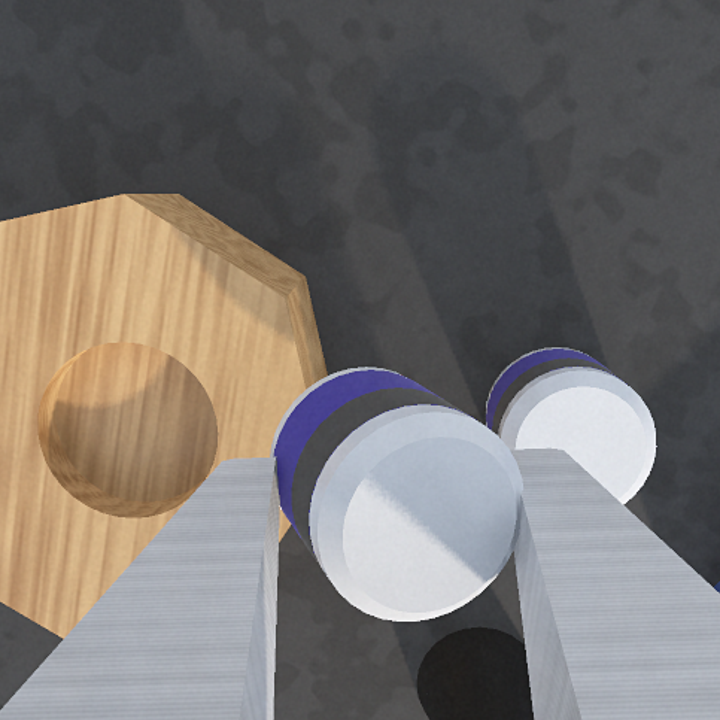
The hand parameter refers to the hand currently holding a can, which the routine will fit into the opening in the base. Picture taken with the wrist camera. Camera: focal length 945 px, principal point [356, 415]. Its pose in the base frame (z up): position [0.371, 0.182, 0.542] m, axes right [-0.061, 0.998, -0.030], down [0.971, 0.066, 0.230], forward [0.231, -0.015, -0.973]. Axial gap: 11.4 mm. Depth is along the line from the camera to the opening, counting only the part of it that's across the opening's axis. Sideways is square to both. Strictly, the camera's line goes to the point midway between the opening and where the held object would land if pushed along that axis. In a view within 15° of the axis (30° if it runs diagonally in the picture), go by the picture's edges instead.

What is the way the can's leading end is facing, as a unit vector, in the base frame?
[-0.02, -0.34, -0.94]
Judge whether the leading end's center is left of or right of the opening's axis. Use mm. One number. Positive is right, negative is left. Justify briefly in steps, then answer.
Leading end at [355, 453], opening at [127, 432]
Gap along the axis ≈ 11.4 mm
Pushed straight in, it lands at [357, 430]
Its miss has a component of 196.9 px right
Scale that way ≈ 7.3 px/mm
Offset = 196.9 / 7.3 = 27.0 mm
Final answer: 27.0
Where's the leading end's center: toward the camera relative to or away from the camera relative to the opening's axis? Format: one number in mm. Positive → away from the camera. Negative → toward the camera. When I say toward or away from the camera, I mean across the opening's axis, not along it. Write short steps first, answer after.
Leading end at [355, 453], opening at [127, 432]
Gap along the axis ≈ 11.4 mm
Pushed straight in, it lands at [357, 430]
Its miss has a component of 117.8 px toward the camera
Scale that way ≈ 6.99 px/mm
Offset = 117.8 / 6.99 = 16.9 mm
Final answer: -16.9
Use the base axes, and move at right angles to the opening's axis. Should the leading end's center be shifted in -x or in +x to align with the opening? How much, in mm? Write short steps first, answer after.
Move right ≈ -27.0 mm, along [0.47, 0.88, 0.00]
Move away from the camera ≈ 16.9 mm, along [0.88, -0.47, 0.00]
x: -27.0 × 0.47 + 16.9 × 0.88 = 2.2 mm
Final answer: +x, 2.2 mm
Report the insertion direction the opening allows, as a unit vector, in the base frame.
[0.00, 0.00, -1.00]
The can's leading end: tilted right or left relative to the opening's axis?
left
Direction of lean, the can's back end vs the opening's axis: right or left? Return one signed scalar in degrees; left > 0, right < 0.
-18
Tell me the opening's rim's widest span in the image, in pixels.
184 px
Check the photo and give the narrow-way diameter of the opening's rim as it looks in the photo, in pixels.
171 px
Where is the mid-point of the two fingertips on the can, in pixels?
[392, 467]
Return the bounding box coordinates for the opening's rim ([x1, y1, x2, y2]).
[37, 342, 217, 517]
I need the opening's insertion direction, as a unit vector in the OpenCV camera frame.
[0.03, -0.23, 0.97]
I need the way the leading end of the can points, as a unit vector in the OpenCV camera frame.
[-0.31, -0.26, 0.91]
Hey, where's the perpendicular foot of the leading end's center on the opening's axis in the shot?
[103, 454]
